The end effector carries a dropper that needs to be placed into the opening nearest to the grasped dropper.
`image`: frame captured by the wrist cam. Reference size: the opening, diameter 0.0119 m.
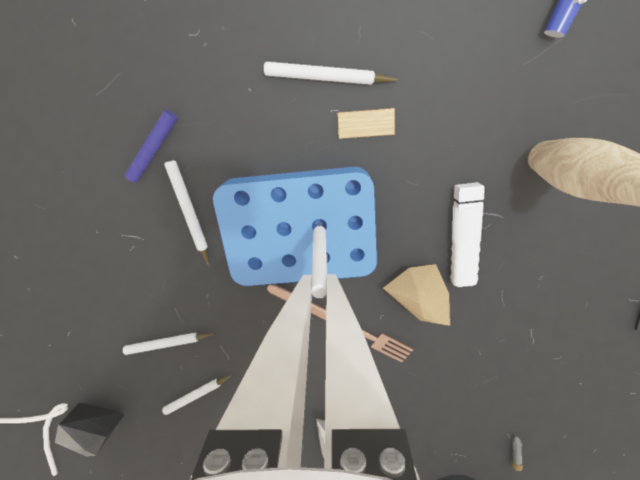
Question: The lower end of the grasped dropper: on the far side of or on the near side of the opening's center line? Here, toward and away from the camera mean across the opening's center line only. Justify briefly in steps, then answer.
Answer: Leading end at (319, 221), opening at (319, 226)
Gap along the axis ≈ 0.2 mm
Pushed straight in, it lands at (319, 221)
Its miss has a component of 4.4 px to the near side
Scale that way ≈ 1.22 px/mm
Offset = 4.4 / 1.22 = 3.6 mm
So: Near side
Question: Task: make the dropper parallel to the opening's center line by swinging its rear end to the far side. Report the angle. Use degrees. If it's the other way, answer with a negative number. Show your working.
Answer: If it were straight, the dropper would be seen about 21° from end-on
It's seen about 23° from end-on
Its rear end leans 23 - 21 = 2° to the far side, so its leading end points to the near side
So: -2
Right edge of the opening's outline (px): (327, 226)
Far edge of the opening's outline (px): (319, 233)
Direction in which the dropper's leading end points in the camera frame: [-0.01, -0.43, 0.90]
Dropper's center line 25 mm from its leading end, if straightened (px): (319, 234)
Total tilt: 2°
